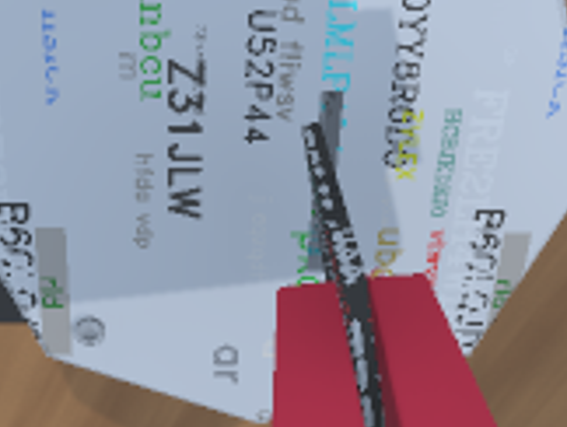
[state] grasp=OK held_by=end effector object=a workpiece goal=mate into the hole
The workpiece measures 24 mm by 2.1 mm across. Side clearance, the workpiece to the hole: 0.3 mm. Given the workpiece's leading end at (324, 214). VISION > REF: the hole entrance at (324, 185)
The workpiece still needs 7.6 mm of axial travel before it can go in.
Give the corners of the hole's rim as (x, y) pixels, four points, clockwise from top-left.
(321, 91), (343, 91), (326, 270), (306, 270)

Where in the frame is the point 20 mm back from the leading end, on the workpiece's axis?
(349, 310)

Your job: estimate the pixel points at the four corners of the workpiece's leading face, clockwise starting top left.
(301, 124), (319, 120), (344, 295), (328, 298)

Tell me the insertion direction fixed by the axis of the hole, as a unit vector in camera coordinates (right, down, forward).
[-0.11, -0.55, 0.83]

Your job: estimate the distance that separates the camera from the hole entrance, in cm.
13.5 cm

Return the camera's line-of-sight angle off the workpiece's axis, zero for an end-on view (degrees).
31

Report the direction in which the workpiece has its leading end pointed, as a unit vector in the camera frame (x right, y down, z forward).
[-0.12, -0.58, 0.81]

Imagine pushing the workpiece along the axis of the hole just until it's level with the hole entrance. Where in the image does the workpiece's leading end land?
(316, 185)

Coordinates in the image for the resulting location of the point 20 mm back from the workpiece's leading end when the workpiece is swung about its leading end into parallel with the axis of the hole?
(347, 305)

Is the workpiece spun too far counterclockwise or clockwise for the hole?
Counterclockwise

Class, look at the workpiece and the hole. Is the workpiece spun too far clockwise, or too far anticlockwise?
anticlockwise

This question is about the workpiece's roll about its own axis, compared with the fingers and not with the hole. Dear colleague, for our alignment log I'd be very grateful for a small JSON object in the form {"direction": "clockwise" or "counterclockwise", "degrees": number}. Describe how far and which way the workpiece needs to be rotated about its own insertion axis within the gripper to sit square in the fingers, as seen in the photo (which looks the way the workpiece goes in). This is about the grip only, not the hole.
{"direction": "clockwise", "degrees": 5}

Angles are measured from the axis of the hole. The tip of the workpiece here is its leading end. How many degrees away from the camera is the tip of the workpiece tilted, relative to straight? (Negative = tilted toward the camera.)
-2°
